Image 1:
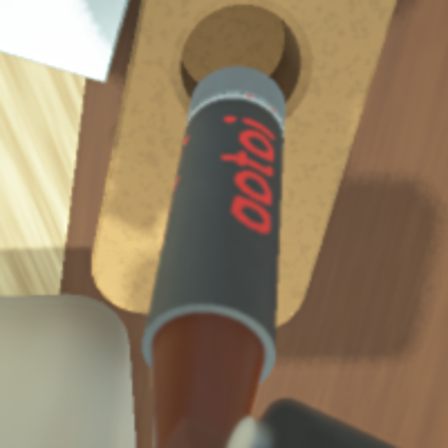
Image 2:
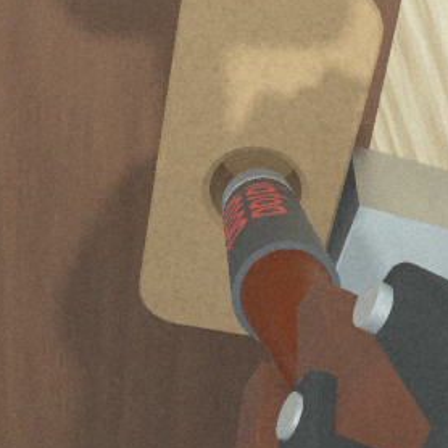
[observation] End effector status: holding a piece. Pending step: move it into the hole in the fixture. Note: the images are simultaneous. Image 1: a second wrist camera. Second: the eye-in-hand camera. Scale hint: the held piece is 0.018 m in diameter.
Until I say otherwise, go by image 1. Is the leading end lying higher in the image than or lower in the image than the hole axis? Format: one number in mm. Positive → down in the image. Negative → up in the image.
4

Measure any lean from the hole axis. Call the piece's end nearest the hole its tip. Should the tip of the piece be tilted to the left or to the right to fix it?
The tip should be tilted to the left.

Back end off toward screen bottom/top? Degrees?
Toward screen bottom, 16°

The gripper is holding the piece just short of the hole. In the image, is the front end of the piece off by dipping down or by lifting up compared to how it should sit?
up
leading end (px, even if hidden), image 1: (238,106)
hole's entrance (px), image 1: (241,68)
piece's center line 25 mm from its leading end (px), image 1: (228,183)
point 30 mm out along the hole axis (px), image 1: (256,108)
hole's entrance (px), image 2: (255,195)
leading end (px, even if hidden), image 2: (258,203)
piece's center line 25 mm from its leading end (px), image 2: (266,230)
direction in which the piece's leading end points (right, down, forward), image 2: [-0.13, -0.13, 0.98]
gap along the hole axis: 12 mm
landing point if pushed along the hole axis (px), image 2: (260,180)
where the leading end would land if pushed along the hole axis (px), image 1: (233,90)

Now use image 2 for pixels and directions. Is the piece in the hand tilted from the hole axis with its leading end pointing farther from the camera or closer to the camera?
farther
